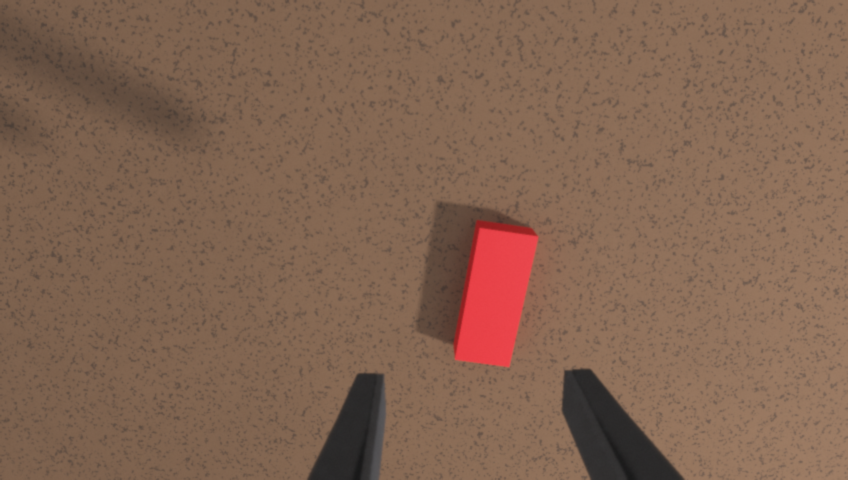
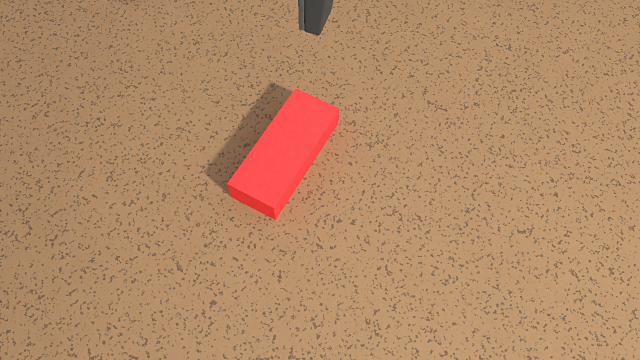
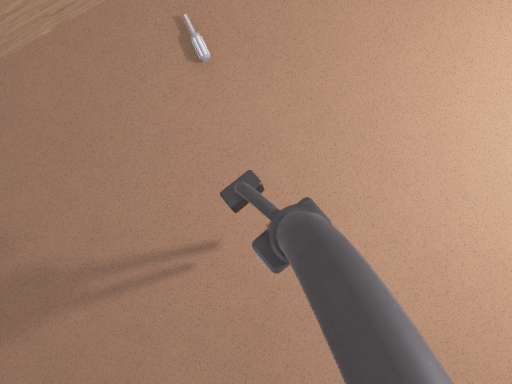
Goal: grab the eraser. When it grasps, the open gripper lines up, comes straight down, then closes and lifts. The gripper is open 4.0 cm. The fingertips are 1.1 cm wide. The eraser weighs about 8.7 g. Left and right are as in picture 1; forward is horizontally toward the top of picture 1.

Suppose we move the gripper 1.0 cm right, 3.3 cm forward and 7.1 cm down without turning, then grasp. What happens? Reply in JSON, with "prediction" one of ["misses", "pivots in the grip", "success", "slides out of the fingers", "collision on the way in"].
{"prediction": "misses"}

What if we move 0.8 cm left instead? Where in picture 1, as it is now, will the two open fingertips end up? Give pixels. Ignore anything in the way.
[351, 393] and [528, 390]

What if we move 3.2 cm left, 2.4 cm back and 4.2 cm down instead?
[295, 381] and [421, 379]

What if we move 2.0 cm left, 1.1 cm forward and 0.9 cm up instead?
[283, 370] and [480, 366]

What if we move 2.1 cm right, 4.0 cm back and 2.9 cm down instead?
[465, 452] and [598, 449]

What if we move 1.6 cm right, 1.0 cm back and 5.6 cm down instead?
[445, 325] and [564, 323]

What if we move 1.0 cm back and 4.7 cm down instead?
[396, 334] and [521, 332]
